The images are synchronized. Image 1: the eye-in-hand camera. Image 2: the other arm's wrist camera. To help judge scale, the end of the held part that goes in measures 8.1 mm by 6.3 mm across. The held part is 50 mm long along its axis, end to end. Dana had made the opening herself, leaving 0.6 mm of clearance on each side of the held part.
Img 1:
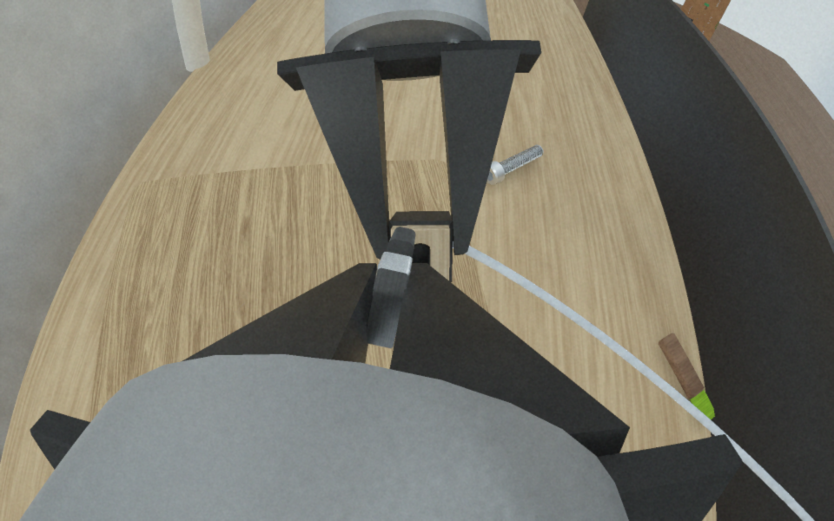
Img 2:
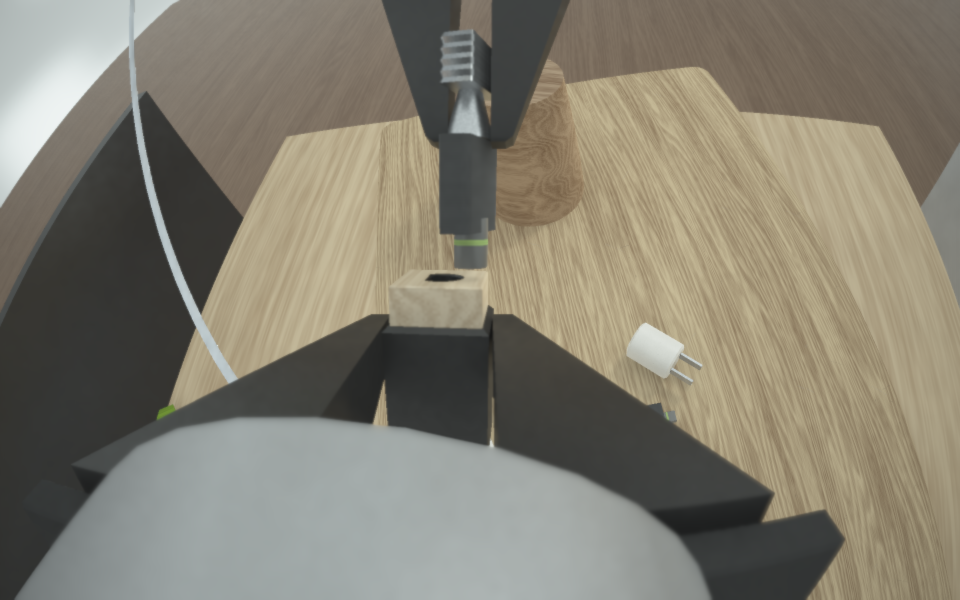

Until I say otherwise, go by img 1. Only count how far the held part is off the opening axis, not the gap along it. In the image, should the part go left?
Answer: No
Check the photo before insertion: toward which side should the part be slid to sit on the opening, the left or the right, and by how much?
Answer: The right, 6.4 mm
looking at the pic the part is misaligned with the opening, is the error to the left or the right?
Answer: to the left
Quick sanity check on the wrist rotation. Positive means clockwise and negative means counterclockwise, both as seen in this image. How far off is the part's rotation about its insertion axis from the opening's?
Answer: 13°
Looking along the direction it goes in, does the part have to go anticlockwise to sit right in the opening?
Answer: Yes
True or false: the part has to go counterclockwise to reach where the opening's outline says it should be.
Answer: True.
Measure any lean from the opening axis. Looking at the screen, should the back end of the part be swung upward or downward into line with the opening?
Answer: upward
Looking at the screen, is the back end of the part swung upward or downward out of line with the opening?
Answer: downward
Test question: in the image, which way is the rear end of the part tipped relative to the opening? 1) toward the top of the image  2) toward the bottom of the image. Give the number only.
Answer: 2
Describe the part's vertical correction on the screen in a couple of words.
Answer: Move it down
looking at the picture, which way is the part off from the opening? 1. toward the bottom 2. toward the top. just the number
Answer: 2
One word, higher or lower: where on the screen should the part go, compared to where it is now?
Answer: lower
